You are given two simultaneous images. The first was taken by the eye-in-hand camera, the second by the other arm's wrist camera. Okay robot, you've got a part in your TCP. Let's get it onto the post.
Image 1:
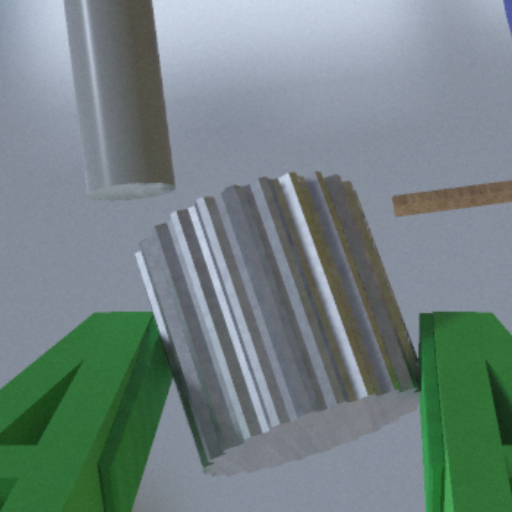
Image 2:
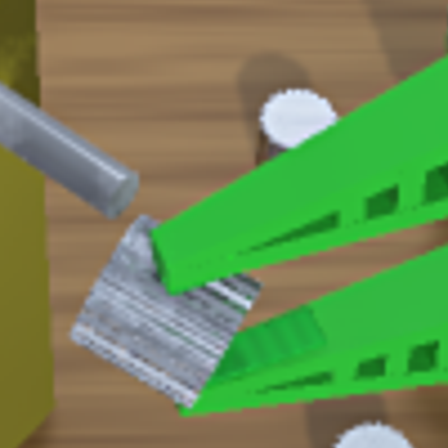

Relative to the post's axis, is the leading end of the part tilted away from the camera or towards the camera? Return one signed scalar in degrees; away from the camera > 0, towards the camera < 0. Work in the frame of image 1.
13

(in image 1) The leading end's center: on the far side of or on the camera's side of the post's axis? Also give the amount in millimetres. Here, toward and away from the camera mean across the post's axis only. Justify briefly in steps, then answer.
Image 1: leading end at (247, 228), post at (132, 191)
Image 2: leading end at (106, 276), post at (123, 196)
Let g be the gap along the axis, d the offset away from image 1's camera, and s the offset to the right in image 1
s ≈ 8.0 mm
In image 1 it looks 3.5 mm out along the axis: 0.98 g + 0.19 d - 0.01 s = 3.5
In image 2 it looks 9.0 mm across the axis (down is positive): 0.78 d + 0.63 s = 9.0
Solving: g = 2.7 mm, d = 5.1 mm
So: 5.1 mm to the far side

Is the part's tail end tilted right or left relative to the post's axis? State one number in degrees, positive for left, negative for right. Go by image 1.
-10
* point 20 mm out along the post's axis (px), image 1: (167, 473)
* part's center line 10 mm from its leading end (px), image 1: (288, 348)
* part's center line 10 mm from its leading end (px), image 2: (178, 318)
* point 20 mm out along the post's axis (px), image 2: (257, 287)
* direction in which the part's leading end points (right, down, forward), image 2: [-0.86, -0.51, -0.01]
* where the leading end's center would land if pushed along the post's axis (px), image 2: (89, 264)
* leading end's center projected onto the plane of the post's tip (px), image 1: (242, 193)

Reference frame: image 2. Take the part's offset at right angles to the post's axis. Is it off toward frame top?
No

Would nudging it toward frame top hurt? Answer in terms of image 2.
No

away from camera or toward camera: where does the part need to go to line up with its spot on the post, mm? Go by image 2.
toward camera, 3.1 mm

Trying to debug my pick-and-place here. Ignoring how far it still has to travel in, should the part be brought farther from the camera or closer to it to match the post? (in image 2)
Closer
